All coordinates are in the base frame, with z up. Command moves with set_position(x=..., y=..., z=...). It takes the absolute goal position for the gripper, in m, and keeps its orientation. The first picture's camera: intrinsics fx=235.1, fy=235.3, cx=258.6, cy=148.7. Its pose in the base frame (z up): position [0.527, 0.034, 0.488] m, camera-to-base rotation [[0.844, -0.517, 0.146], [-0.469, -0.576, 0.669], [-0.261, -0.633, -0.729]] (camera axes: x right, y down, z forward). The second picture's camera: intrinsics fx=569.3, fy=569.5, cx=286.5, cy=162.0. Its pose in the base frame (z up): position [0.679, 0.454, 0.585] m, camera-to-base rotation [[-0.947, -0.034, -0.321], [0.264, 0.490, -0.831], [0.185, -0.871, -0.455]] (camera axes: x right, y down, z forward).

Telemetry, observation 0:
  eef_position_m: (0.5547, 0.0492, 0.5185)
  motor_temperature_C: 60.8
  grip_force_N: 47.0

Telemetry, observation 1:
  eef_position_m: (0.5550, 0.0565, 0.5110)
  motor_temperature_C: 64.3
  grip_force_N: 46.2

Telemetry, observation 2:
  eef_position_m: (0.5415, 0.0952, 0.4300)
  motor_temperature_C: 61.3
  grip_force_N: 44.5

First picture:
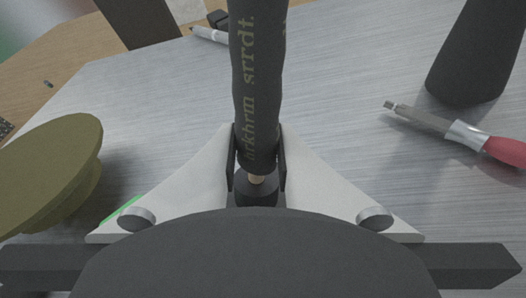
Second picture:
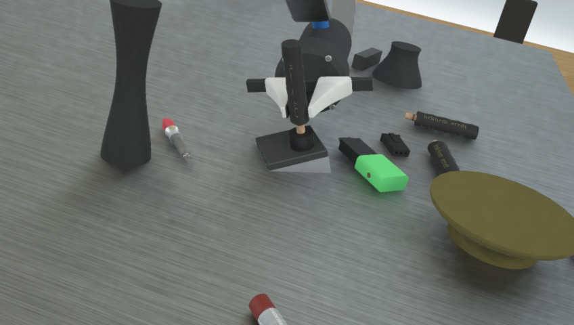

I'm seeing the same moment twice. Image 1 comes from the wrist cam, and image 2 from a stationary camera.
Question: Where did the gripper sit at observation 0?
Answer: (0.5547, 0.0492, 0.5185)

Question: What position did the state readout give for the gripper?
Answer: (0.5415, 0.0952, 0.4300)

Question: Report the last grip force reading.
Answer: 44.5 N
